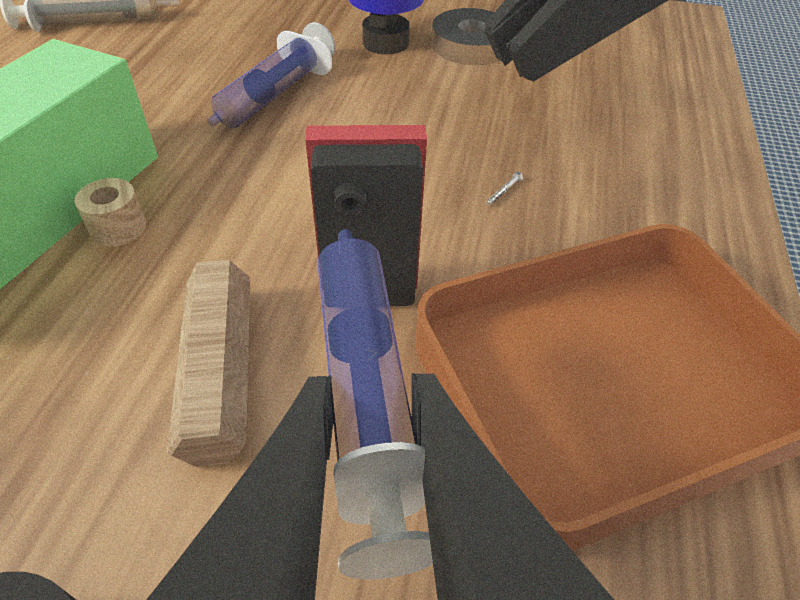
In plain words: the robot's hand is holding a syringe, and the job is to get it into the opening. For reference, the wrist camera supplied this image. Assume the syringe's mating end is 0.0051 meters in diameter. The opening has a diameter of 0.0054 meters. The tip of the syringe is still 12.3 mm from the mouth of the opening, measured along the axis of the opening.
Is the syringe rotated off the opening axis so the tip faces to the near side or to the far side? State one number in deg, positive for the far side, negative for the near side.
1
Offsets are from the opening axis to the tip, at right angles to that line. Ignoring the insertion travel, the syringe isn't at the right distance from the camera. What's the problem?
It's too far from the camera.
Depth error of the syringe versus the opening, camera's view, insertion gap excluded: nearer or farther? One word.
farther
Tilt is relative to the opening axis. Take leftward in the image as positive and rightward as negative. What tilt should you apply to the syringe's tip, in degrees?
-6°
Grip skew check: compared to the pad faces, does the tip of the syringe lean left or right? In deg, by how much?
6 deg left
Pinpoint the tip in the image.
x=345, y=234
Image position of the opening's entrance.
x=349, y=204
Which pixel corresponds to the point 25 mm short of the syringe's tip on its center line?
x=353, y=294
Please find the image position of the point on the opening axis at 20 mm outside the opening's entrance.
x=349, y=248
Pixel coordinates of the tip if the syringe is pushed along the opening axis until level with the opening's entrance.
x=345, y=208
